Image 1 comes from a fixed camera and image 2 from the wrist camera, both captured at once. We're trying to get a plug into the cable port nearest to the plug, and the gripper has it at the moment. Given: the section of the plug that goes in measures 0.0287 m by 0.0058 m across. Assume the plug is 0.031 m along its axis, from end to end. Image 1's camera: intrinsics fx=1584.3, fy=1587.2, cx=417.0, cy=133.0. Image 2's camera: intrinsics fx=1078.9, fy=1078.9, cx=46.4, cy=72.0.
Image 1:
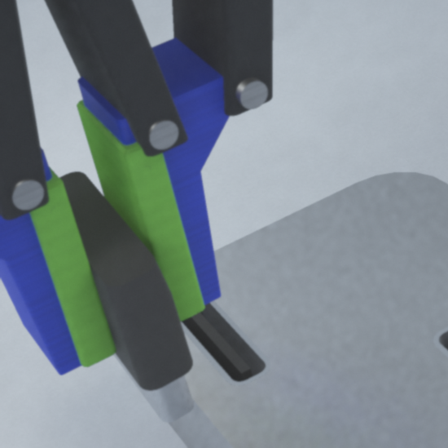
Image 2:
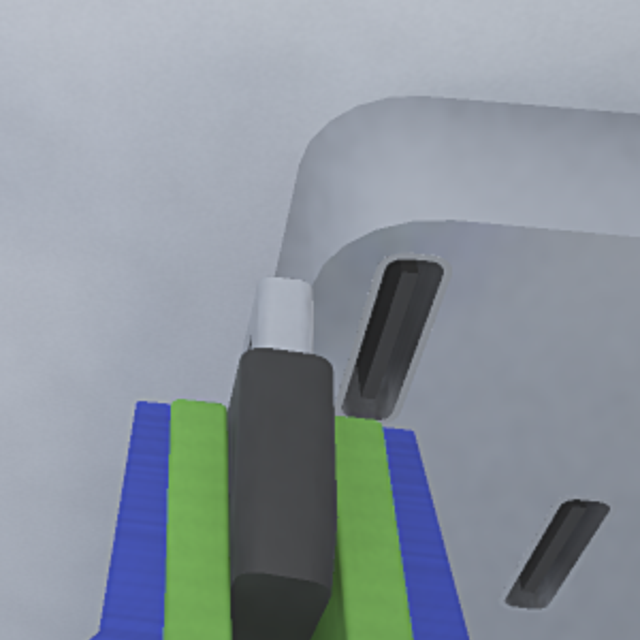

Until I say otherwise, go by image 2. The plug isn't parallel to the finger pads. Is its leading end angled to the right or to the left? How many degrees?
2.7° right

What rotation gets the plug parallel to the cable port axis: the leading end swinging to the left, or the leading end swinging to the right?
Left

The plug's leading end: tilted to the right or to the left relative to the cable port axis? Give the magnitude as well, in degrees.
3.9° right

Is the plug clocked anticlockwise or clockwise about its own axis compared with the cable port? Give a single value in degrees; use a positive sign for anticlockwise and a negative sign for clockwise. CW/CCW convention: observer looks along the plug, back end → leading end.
0.0

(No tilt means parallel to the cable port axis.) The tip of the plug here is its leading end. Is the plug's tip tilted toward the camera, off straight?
Yes.

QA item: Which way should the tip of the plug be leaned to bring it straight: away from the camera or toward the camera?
The tip should be leaned 4.4° away from the camera.
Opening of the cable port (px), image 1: (214, 332)
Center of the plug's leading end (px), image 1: (143, 366)
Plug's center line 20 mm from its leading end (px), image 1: (113, 279)
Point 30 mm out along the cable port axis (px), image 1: (175, 189)
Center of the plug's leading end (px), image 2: (268, 350)
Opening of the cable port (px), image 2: (389, 345)
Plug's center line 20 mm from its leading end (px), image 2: (264, 520)
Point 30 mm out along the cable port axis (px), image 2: (431, 608)
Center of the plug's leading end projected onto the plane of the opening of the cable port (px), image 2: (267, 339)
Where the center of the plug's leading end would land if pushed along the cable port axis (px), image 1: (145, 372)
